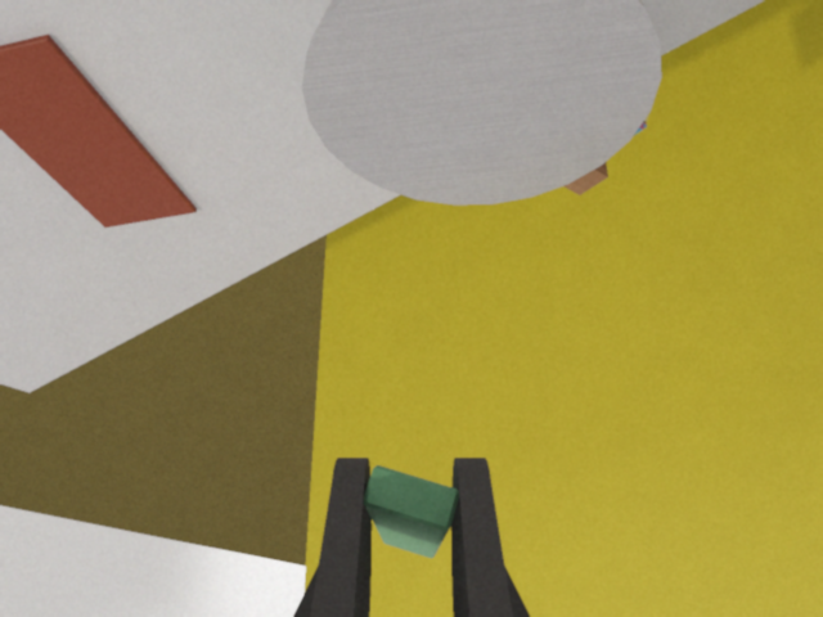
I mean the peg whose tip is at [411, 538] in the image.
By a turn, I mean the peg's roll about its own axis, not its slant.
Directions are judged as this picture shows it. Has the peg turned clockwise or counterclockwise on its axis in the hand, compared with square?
Clockwise
